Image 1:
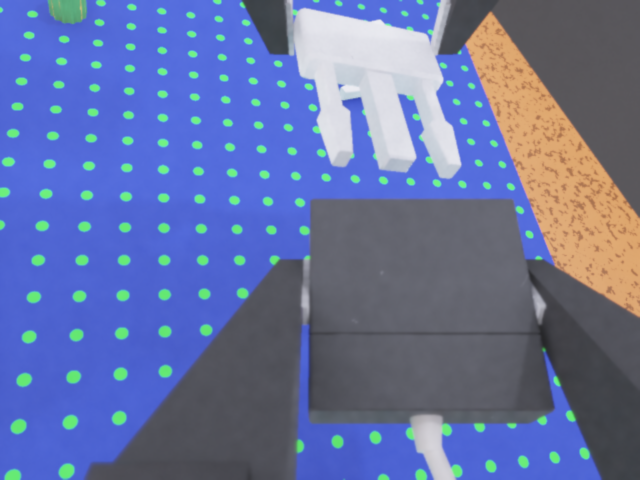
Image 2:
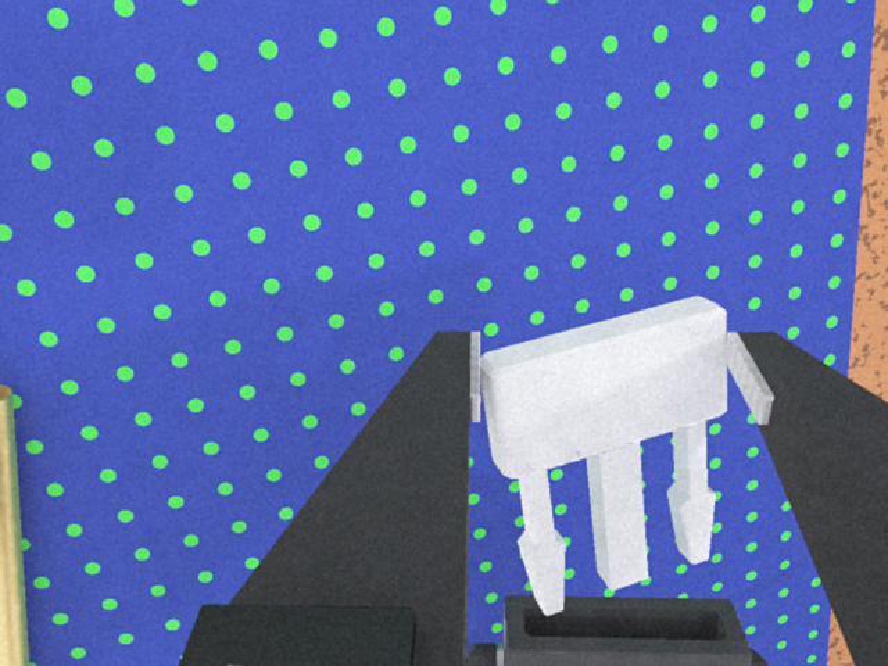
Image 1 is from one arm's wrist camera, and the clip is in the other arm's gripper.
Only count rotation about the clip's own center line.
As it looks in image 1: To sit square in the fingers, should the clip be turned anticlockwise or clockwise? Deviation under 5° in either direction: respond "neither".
Anticlockwise
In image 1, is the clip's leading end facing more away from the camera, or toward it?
Toward
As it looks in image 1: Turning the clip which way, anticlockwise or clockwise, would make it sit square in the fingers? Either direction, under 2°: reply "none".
Anticlockwise
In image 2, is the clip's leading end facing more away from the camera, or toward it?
Away
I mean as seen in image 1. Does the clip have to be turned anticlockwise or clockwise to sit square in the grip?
Anticlockwise
